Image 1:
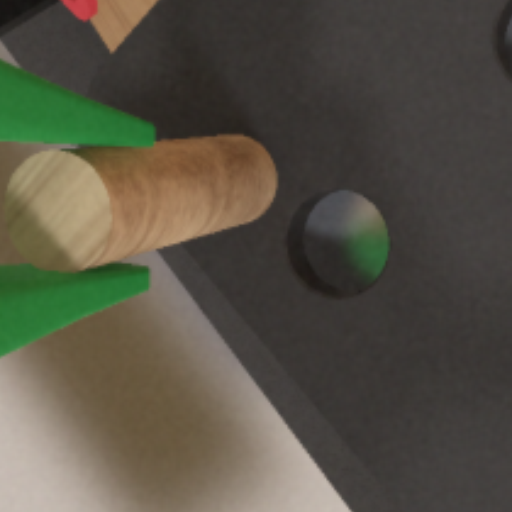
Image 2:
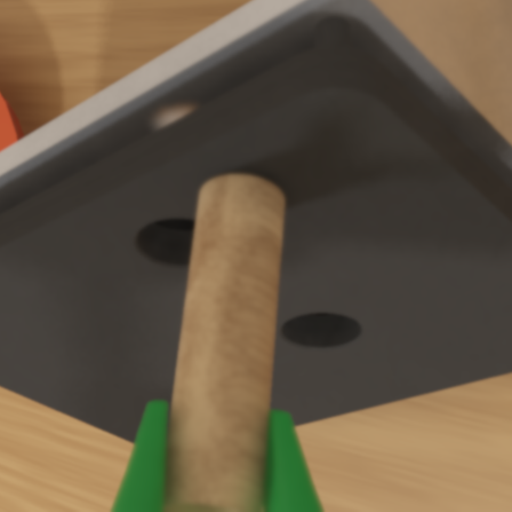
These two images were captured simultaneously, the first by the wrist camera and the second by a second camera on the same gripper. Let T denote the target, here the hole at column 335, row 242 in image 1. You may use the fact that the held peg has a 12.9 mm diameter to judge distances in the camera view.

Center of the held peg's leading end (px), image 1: [235, 179]
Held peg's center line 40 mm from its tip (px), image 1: [95, 205]
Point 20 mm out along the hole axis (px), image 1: [284, 252]
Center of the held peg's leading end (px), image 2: [241, 199]
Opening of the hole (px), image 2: [181, 244]
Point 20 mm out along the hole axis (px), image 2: [175, 355]
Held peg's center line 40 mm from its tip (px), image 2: [215, 457]
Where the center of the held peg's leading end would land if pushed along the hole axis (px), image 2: [241, 195]
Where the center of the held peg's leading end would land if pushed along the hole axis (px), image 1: [236, 179]
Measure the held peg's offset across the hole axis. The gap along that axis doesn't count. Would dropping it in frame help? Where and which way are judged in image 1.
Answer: Yes
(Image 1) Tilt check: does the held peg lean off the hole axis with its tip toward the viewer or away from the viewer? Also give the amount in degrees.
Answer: Away, 1°
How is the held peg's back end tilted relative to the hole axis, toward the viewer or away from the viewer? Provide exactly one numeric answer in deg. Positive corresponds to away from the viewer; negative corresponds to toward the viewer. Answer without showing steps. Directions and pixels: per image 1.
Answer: -1
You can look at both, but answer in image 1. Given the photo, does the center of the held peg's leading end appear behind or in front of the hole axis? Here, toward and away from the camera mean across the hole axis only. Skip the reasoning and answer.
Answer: Behind
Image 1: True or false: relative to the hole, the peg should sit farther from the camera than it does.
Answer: False
